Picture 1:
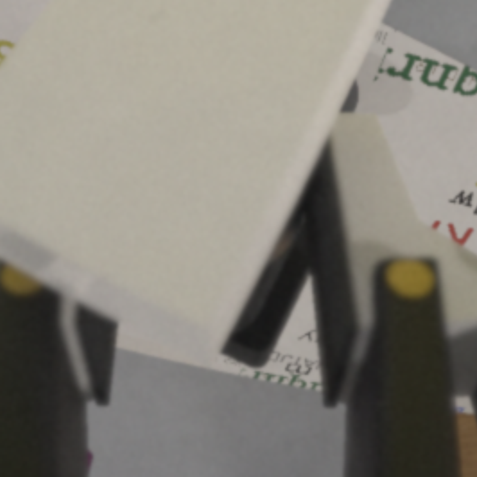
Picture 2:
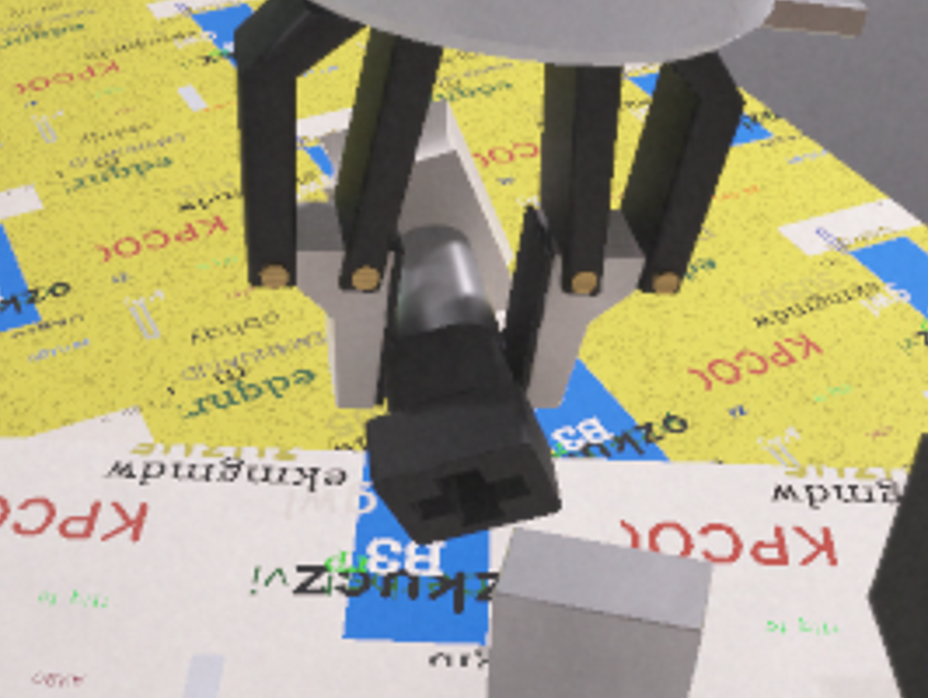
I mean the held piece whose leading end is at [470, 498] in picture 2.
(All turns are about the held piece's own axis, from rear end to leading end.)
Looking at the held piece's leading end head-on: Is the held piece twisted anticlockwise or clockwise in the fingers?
Anticlockwise
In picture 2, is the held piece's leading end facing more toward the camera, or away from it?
Toward
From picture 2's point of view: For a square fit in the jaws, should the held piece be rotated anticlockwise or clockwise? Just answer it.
Clockwise
